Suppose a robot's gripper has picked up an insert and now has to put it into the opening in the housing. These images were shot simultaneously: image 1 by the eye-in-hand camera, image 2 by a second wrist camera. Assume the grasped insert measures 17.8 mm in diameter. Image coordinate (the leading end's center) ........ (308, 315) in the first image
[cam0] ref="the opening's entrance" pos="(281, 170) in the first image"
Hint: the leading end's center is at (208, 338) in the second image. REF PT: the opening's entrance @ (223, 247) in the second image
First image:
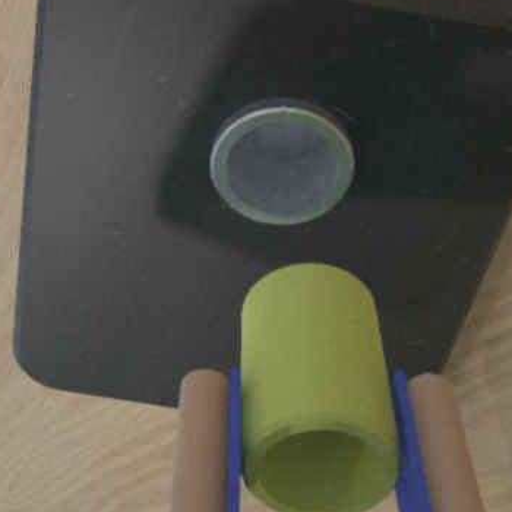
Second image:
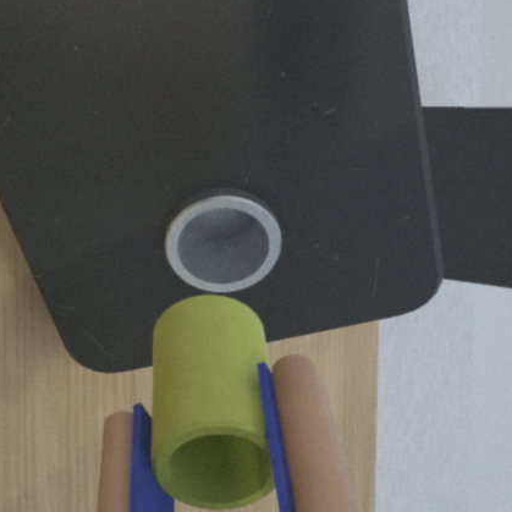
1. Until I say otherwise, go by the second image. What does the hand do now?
Shift the insert 4.4 mm right and 2.5 mm away from the camera. Then guide it straight in.
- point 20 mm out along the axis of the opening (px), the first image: (283, 253)
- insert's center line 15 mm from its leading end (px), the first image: (315, 404)
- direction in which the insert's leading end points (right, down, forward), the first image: [0.03, -0.48, 0.87]
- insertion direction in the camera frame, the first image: [0.05, -0.51, 0.86]
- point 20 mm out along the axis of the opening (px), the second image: (232, 315)
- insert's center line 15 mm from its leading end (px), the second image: (214, 412)
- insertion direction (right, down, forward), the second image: [0.03, -0.46, 0.89]
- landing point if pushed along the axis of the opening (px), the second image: (199, 238)
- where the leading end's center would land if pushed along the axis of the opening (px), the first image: (301, 189)

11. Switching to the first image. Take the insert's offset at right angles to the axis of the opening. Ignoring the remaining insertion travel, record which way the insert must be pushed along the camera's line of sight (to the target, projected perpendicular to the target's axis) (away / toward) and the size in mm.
Toward, 4.0 mm
